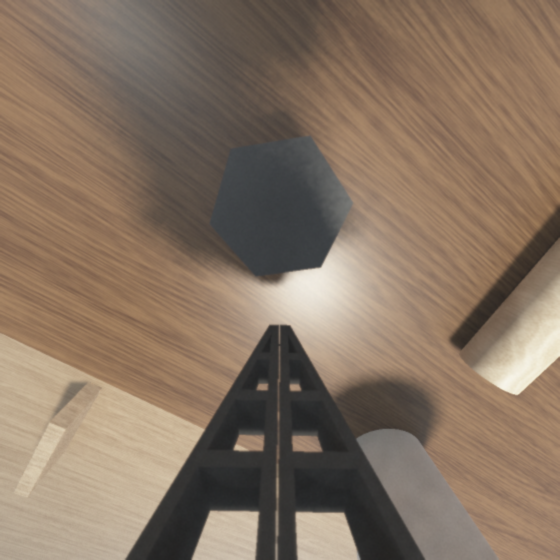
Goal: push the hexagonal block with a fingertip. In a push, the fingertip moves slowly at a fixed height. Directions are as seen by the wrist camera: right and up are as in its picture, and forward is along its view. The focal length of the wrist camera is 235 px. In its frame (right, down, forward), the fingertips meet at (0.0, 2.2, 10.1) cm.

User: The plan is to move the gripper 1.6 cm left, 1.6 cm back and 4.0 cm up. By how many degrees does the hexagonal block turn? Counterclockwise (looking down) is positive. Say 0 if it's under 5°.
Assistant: -30

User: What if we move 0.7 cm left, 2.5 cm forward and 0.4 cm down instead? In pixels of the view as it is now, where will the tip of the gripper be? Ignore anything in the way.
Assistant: (267, 328)

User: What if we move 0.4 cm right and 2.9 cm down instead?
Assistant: (289, 398)

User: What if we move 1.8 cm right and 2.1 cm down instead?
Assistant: (321, 379)

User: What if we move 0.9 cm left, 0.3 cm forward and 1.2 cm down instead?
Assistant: (258, 357)

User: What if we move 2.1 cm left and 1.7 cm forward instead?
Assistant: (238, 323)

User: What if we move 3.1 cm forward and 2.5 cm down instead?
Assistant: (279, 364)
